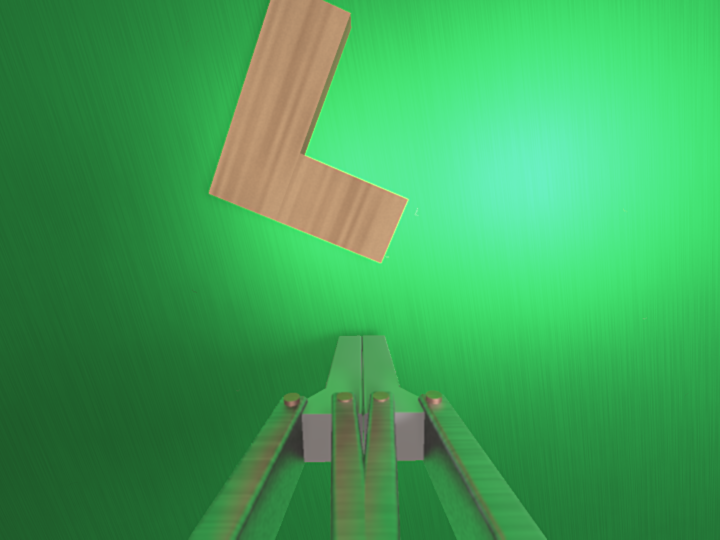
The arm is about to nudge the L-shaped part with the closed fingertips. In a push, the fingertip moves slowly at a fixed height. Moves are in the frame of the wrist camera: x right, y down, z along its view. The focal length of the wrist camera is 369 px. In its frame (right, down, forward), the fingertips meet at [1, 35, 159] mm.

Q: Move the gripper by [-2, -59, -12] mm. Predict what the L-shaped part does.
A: It slides, and turns counterclockwise by about 20° (seen from above).

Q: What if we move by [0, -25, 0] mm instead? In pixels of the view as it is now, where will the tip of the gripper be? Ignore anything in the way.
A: [362, 295]
